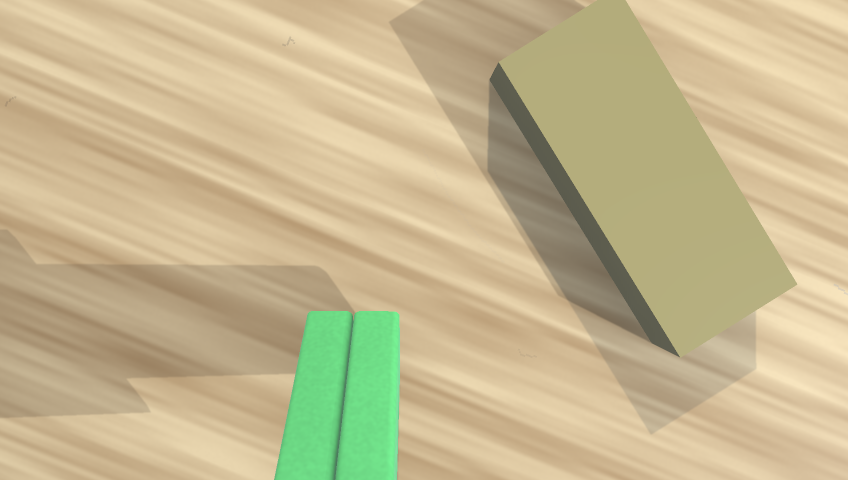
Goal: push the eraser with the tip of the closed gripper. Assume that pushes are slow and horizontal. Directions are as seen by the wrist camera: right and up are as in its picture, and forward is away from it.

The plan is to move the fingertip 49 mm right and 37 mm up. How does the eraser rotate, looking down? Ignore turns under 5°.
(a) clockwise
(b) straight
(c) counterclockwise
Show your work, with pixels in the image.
The push goes from (355, 341) to (637, 129).
In the image, it goes mostly right.
The center of mass is at (635, 177).
The push's line passes above the center of mass.
Pushing right, above the center of mass, turns it clockwise.
Answer: a

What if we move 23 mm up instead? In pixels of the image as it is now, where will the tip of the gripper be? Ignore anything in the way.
(355, 209)
